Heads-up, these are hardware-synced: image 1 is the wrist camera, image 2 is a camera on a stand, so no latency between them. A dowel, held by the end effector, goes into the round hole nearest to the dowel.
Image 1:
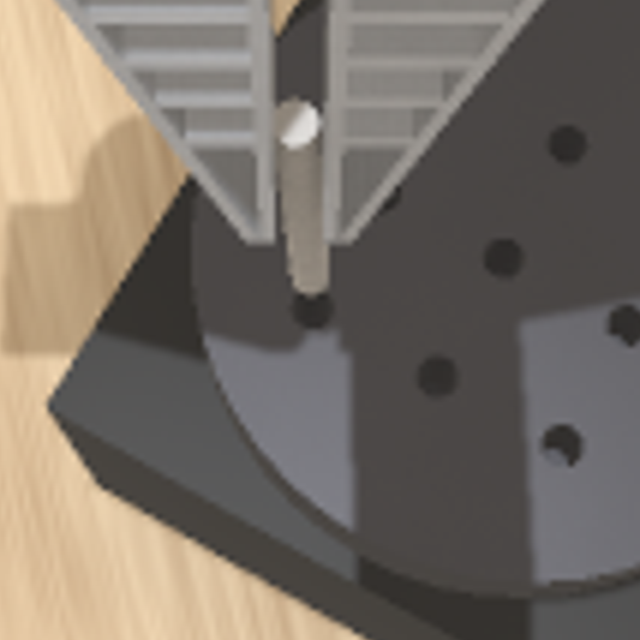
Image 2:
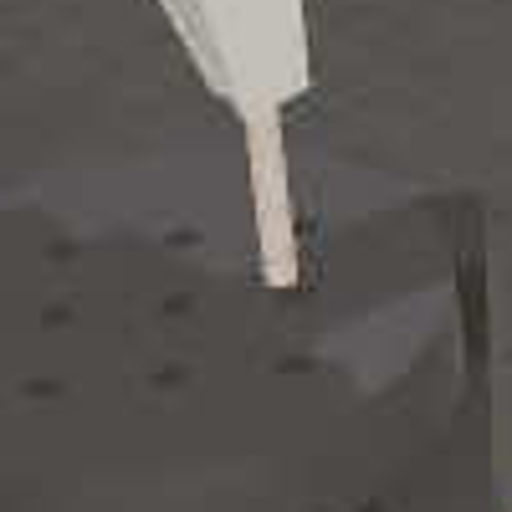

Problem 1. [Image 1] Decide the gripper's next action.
It's lined up and straight, so push it straight in.
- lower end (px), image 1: (310, 276)
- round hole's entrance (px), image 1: (312, 308)
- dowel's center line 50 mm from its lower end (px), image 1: (297, 147)
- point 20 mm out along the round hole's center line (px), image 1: (312, 264)
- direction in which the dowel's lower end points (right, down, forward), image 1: [0.03, 0.23, 0.97]
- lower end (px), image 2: (281, 278)
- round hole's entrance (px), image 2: (294, 365)
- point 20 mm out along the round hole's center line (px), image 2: (275, 254)
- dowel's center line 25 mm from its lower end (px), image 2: (264, 134)
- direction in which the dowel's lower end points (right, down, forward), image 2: [0.14, 0.87, 0.48]
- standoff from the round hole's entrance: 15.7 mm
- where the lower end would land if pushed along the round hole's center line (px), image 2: (296, 365)
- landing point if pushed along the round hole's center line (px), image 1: (310, 310)

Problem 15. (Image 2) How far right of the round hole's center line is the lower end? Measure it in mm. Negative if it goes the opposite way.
0.3
